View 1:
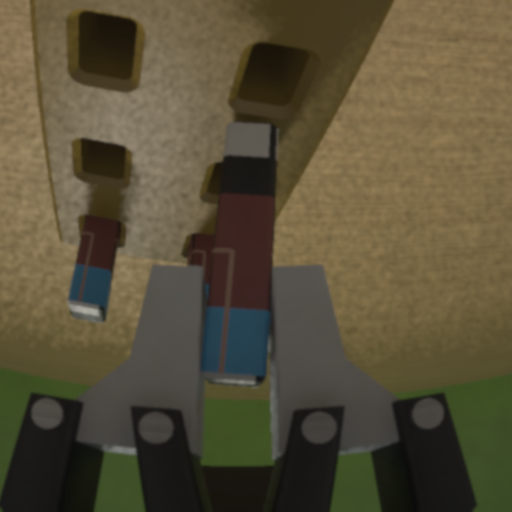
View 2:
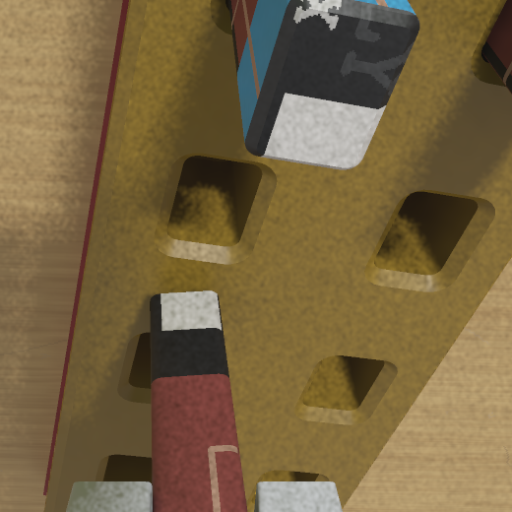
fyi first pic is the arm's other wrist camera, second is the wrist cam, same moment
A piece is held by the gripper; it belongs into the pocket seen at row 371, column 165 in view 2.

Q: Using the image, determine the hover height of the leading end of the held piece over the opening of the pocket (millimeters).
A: 2.2
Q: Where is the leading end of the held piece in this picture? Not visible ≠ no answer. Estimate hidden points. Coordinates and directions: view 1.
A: [252, 140]
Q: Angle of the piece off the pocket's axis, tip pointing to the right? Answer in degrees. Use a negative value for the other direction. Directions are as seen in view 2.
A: -3
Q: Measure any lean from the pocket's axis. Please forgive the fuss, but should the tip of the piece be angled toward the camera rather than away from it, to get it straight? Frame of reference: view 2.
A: Yes
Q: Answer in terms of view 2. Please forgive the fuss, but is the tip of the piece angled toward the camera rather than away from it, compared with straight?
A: No
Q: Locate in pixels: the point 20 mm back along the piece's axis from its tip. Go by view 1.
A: [245, 232]
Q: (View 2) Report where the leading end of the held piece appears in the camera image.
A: [184, 325]
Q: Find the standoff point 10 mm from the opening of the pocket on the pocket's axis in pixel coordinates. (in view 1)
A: [274, 124]
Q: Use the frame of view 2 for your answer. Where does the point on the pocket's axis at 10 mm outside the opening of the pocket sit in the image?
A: [163, 427]
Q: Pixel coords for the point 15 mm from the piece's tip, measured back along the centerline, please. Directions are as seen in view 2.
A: [190, 408]
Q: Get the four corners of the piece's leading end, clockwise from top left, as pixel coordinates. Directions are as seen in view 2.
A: [155, 294], [212, 290], [212, 353], [159, 357]
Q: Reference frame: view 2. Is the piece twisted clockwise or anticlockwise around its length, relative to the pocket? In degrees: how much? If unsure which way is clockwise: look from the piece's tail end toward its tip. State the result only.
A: 12° anticlockwise
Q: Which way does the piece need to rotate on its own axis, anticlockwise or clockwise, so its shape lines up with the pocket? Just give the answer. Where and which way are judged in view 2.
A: Clockwise
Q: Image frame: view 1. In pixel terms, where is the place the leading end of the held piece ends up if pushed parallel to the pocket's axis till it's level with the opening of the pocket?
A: [252, 132]
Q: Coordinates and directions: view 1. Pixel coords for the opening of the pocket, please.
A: [272, 83]
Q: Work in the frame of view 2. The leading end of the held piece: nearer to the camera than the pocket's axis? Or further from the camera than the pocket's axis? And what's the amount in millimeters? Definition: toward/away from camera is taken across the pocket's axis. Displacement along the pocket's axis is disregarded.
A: 14.5 mm nearer
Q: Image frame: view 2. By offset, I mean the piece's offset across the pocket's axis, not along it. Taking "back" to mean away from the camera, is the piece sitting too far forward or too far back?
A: too far forward
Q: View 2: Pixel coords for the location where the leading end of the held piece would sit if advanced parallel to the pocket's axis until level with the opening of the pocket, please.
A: [184, 313]
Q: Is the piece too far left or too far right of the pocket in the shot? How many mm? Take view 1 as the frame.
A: Left, 4.1 mm
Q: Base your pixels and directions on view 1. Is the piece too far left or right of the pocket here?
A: left
